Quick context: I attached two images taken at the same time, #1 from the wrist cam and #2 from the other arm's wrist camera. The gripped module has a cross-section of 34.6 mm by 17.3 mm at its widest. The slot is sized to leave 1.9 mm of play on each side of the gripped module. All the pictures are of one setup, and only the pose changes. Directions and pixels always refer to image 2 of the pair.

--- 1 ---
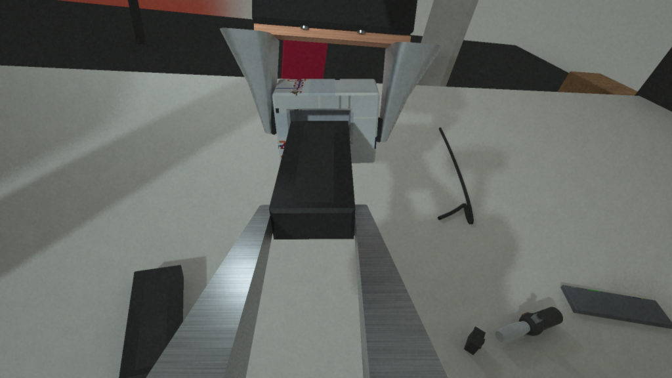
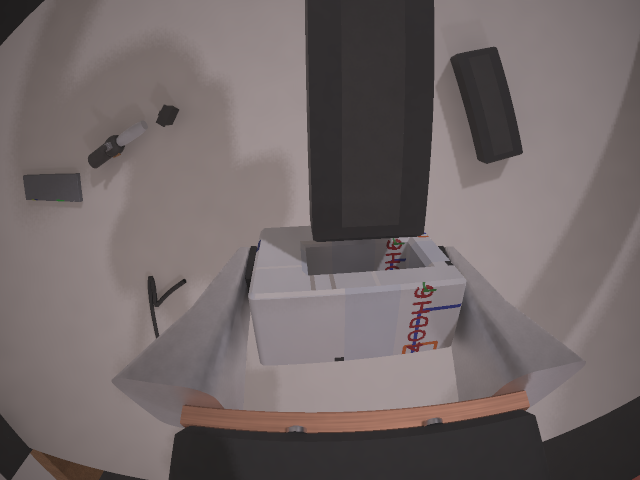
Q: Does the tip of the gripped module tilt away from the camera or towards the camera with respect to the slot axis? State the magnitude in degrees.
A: 0 degrees
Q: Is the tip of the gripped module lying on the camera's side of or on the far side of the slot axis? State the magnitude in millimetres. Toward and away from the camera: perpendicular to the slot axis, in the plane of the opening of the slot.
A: 0.0 mm
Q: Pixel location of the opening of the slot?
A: (363, 253)

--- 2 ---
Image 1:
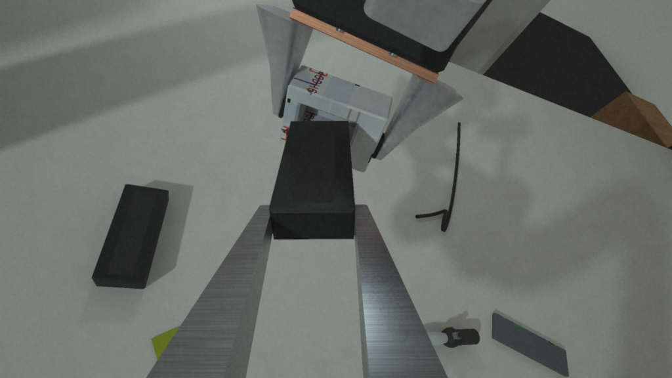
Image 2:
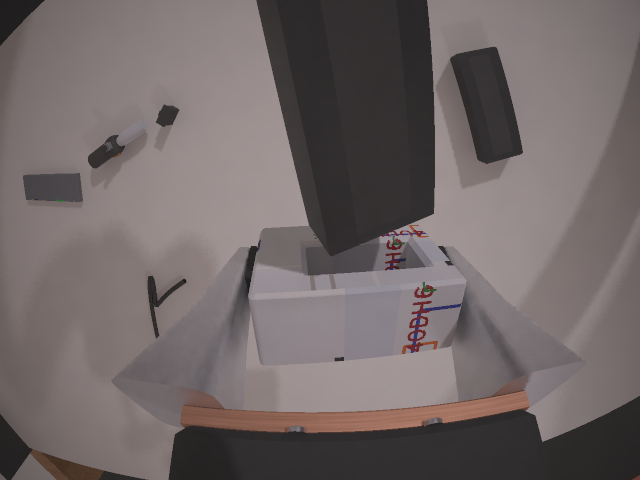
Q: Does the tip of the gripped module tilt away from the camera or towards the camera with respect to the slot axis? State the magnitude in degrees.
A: away, 15 degrees
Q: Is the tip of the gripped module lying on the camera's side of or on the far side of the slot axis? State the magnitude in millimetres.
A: camera's side, 5.3 mm
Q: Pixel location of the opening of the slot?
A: (363, 253)

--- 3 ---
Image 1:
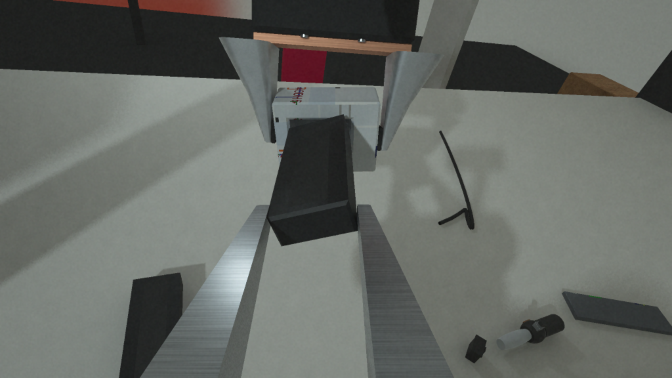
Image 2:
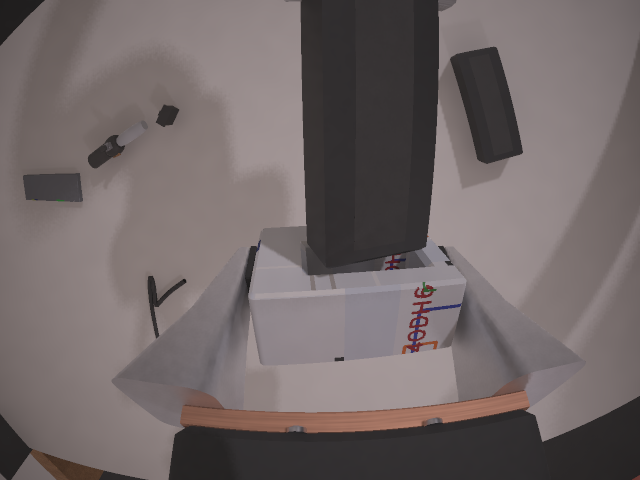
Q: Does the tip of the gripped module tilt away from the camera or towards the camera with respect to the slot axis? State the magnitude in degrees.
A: 0 degrees
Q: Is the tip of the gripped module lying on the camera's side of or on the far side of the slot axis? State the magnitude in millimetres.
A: camera's side, 3.7 mm
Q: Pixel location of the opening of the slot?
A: (363, 253)

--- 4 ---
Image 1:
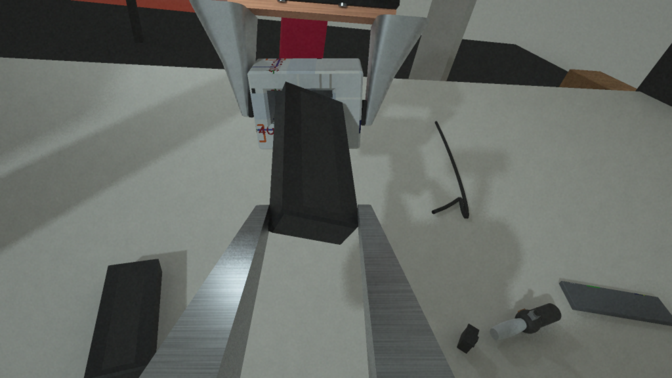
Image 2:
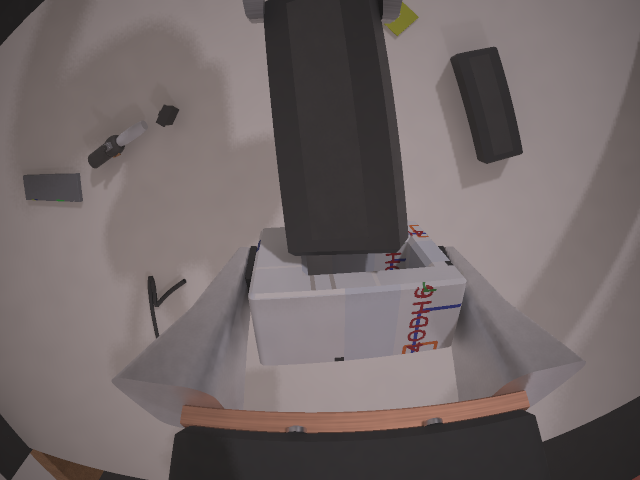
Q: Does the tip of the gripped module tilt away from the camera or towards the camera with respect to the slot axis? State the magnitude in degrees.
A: towards, 15 degrees
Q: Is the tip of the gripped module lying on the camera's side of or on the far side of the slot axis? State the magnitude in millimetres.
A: camera's side, 6.7 mm
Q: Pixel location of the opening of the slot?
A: (363, 253)

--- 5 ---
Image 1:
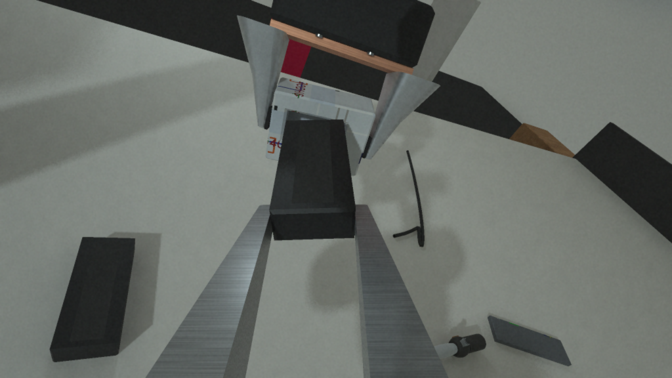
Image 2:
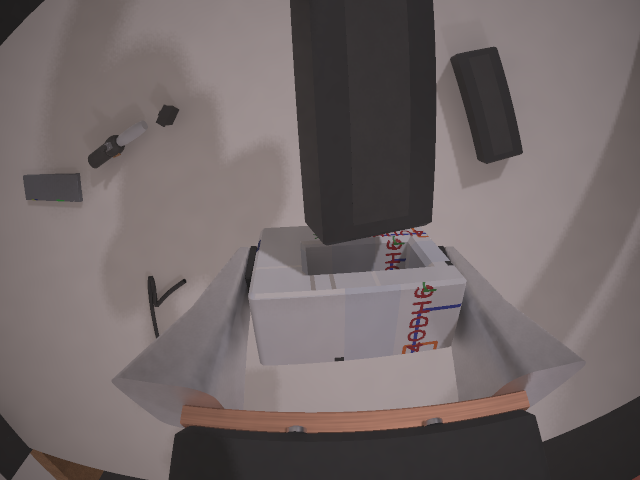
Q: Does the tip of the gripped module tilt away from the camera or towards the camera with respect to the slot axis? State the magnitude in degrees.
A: away, 1 degree
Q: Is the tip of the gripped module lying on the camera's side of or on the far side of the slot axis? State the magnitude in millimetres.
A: camera's side, 6.8 mm
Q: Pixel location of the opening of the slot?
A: (363, 253)

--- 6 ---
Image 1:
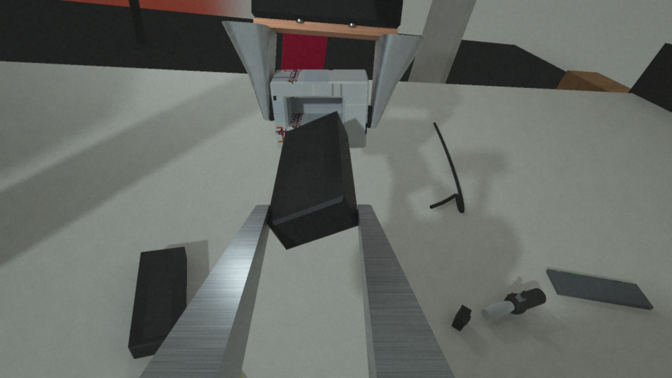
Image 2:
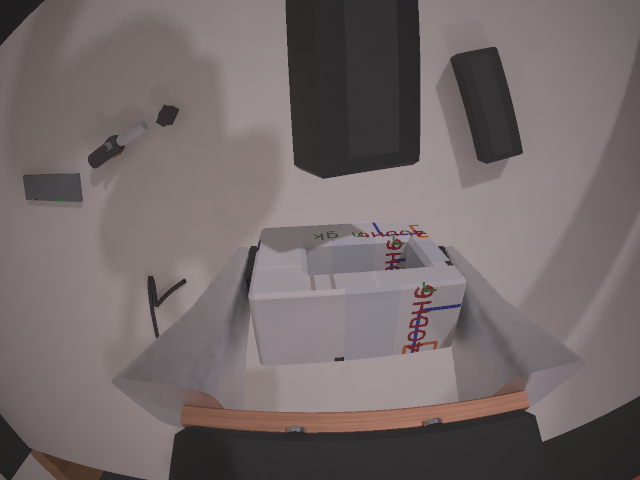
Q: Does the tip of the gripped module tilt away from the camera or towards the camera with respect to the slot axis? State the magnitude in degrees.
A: 0 degrees
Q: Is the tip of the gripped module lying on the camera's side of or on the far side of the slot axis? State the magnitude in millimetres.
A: camera's side, 0.5 mm
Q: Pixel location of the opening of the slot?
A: (363, 253)
